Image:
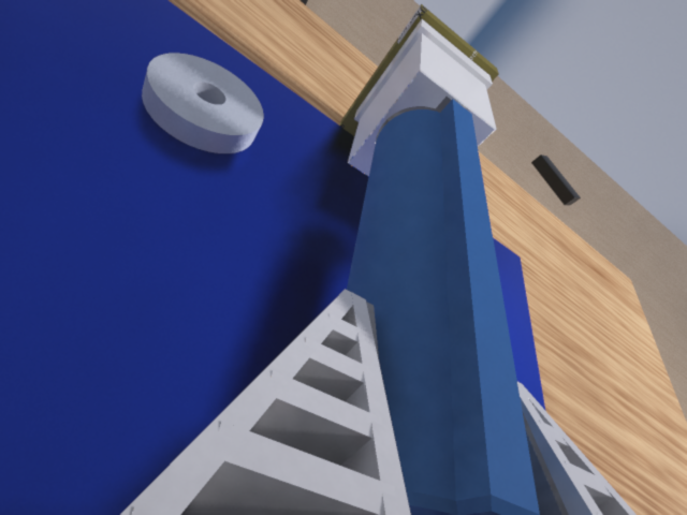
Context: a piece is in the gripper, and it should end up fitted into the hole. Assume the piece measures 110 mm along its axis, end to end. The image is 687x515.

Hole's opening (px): x=417, y=147
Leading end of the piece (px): x=419, y=151
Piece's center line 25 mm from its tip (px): x=417, y=193
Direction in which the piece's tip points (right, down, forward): [0.15, -0.70, 0.70]
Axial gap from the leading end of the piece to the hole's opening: 14.4 mm
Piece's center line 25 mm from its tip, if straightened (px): x=417, y=193
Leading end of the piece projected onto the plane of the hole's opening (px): x=420, y=131
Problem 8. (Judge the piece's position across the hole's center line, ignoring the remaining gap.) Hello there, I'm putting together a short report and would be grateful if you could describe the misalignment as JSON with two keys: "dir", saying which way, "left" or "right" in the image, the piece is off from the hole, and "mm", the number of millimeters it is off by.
{"dir": "right", "mm": 0.8}
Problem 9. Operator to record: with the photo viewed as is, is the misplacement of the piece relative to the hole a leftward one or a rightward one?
Rightward
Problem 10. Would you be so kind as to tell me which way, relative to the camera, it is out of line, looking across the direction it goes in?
Toward the camera
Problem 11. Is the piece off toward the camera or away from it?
toward
